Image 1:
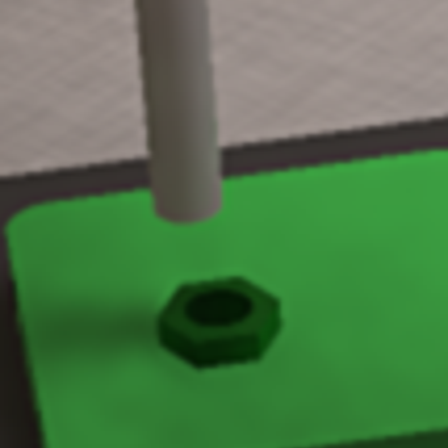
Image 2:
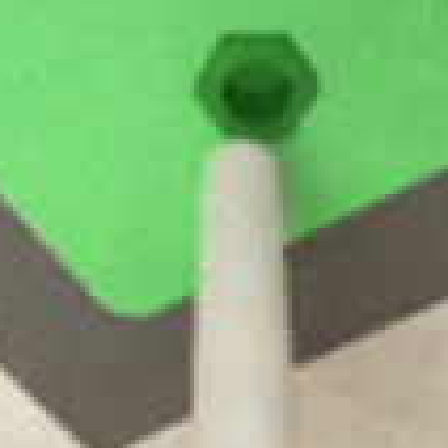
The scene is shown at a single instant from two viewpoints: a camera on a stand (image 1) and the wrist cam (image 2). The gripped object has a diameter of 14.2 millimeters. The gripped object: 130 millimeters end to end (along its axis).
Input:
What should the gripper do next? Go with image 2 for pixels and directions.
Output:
Move the gripped object 3.3 mm right and 6.9 mm towards the camera. Then push it straight in.

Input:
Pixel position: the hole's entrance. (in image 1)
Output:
(218, 308)

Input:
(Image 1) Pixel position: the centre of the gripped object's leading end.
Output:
(187, 205)

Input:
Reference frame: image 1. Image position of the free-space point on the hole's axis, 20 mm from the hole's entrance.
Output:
(212, 224)

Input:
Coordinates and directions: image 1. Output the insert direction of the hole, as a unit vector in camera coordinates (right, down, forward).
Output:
[0.09, 0.79, 0.61]

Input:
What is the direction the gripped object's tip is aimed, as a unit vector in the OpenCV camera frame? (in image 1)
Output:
[0.10, 0.78, 0.62]

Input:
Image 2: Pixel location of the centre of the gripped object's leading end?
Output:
(239, 173)

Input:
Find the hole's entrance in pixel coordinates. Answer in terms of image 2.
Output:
(256, 93)

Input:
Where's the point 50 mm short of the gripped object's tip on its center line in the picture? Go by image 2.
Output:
(242, 337)

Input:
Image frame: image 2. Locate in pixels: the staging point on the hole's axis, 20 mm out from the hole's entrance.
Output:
(257, 139)

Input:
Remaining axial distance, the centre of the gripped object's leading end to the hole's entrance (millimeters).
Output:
21.3 mm

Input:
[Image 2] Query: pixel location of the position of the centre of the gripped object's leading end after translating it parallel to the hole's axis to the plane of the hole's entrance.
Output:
(240, 123)

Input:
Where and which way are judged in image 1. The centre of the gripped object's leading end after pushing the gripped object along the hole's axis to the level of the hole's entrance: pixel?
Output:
(194, 294)
